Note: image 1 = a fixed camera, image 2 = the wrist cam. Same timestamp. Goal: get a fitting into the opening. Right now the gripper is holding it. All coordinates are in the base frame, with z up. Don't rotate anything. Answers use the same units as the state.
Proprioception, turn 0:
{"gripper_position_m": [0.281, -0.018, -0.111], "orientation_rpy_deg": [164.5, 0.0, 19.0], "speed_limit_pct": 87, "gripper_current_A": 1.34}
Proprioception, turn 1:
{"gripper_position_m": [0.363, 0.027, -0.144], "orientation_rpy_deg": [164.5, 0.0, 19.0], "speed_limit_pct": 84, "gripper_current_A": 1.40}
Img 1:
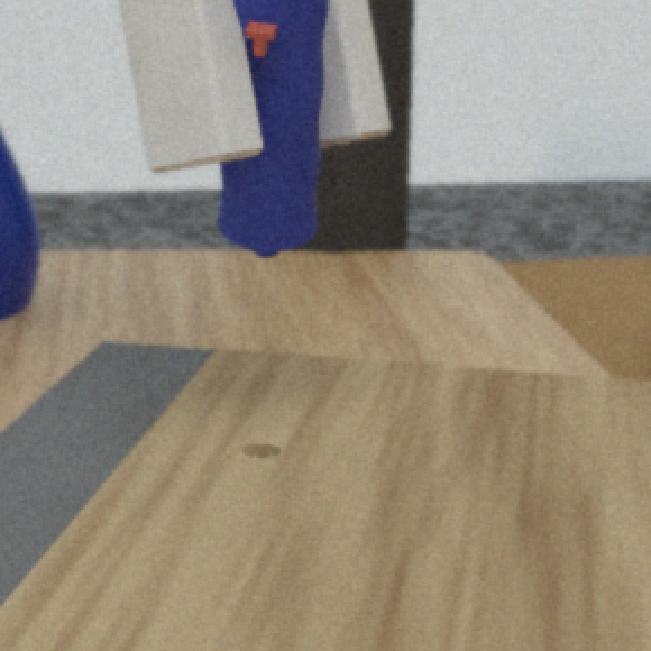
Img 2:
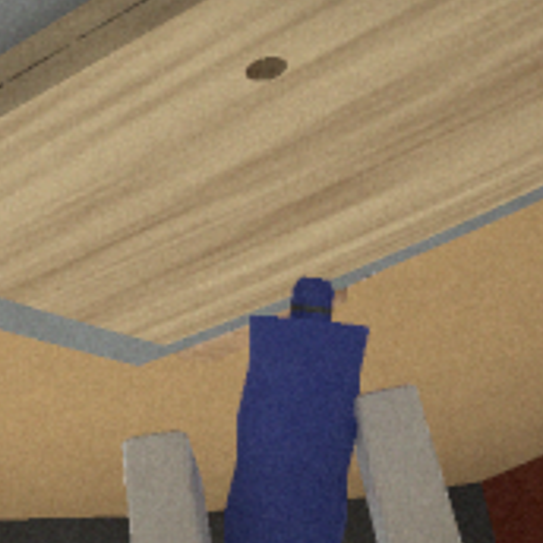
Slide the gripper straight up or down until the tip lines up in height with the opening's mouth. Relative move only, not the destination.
[0.000, 0.000, -0.028]
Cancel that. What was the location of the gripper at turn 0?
[0.281, -0.018, -0.111]
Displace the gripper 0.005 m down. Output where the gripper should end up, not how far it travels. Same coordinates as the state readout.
[0.363, 0.027, -0.149]
